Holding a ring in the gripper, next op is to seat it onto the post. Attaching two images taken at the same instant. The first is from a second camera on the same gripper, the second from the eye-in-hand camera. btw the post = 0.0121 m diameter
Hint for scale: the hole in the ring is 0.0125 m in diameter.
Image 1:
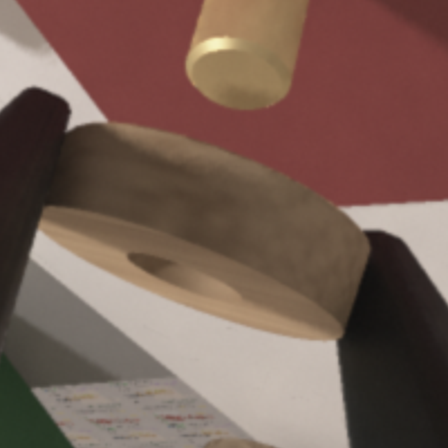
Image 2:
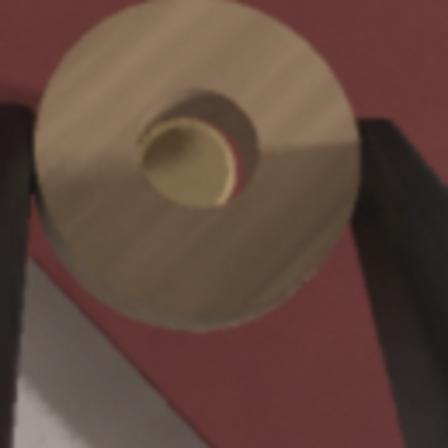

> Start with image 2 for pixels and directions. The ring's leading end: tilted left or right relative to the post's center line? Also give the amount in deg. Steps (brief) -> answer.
Leading end at (187, 172)
10 mm back along its center line: (200, 143)
If it were straight, that would be at (196, 174)
The difference has a component of 4.9 px right
At about 9.95 px/mm, that's 4.9 / 9.95 = 0.5 mm
Its back end leans asin(0.5 / 10) = 3° that way, so its leading end points left
So: left, 3°

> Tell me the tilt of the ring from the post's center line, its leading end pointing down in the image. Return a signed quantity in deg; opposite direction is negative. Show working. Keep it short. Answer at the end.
Leading end at (187, 172)
10 mm back along its center line: (200, 143)
If it were straight, that would be at (196, 174)
The difference has a component of 30.8 px up in the image
At about 10.12 px/mm, that's 30.8 / 10.12 = 3.0 mm
Its back end leans asin(3.0 / 10) = 17° that way, so its leading end points down in the image
So: 17

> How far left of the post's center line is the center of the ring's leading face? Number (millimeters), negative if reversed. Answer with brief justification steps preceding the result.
Leading end at (187, 172), post at (184, 170)
Gap along the axis ≈ 15.6 mm
Pushed straight on, it lands at (176, 170)
Its miss has a component of 7.9 px left
Scale that way ≈ 8.55 px/mm
Offset = 7.9 / 8.55 = 0.9 mm
So: 0.9

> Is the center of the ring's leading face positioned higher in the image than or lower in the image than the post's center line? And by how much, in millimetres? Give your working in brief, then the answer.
Leading end at (187, 172), post at (184, 170)
Gap along the axis ≈ 15.6 mm
Pushed straight on, it lands at (176, 170)
Its miss has a component of 0.3 px up in the image
Scale that way ≈ 8.71 px/mm
Offset = 0.3 / 8.71 = 0.0 mm
So: 0.0 mm
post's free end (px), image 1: (236, 80)
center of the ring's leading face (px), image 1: (214, 197)
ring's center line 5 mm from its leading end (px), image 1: (197, 242)
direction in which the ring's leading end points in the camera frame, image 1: [0.35, -0.88, 0.32]
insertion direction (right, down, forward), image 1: [0.22, -0.78, 0.58]
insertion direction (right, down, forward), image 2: [-0.04, 0.16, 0.99]
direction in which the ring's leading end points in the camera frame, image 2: [-0.09, 0.45, 0.89]
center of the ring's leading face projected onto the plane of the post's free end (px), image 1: (243, 83)
